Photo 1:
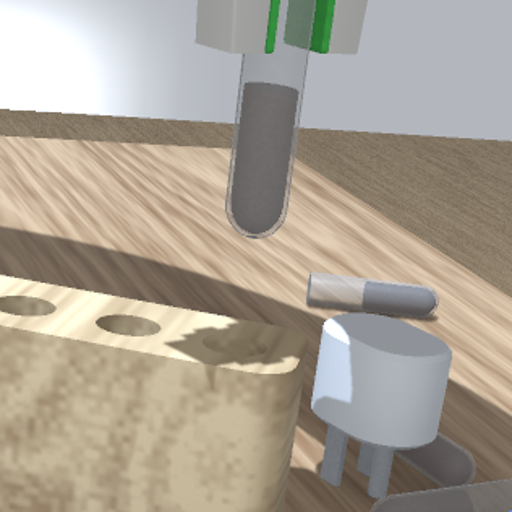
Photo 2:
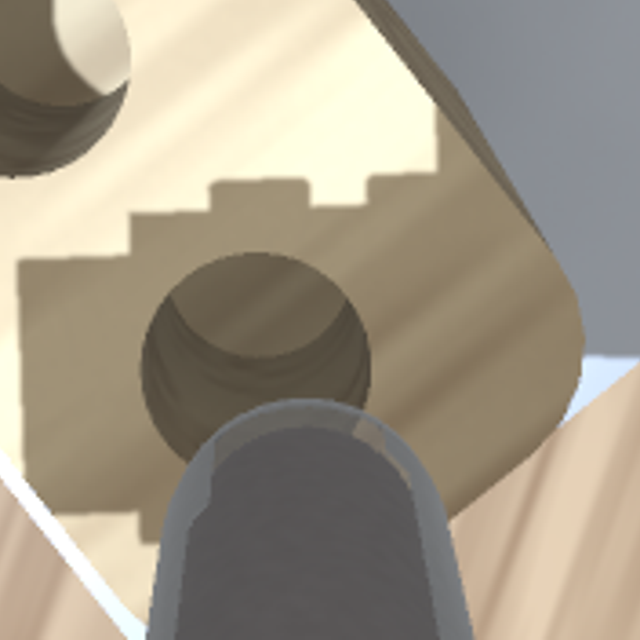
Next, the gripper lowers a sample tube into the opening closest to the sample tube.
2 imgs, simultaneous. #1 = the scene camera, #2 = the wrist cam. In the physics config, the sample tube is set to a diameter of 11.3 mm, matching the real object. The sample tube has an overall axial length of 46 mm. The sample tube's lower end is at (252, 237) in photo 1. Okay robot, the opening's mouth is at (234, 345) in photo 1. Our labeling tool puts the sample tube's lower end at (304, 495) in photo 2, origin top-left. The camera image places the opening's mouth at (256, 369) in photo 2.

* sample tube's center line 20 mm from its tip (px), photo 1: (266, 123)
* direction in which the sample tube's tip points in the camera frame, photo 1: [-0.12, 0.88, 0.46]
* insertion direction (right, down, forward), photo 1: [-0.13, 0.88, 0.46]
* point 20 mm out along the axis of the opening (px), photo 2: (250, 530)
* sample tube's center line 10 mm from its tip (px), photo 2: (307, 608)
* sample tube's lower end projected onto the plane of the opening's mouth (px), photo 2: (297, 343)
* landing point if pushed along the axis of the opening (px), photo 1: (239, 341)
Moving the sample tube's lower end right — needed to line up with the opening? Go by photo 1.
no
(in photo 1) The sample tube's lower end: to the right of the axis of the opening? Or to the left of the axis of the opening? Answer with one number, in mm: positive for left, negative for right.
-0.7
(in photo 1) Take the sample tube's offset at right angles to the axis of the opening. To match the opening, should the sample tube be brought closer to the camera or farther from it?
Closer
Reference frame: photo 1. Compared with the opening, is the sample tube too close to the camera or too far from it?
Too far
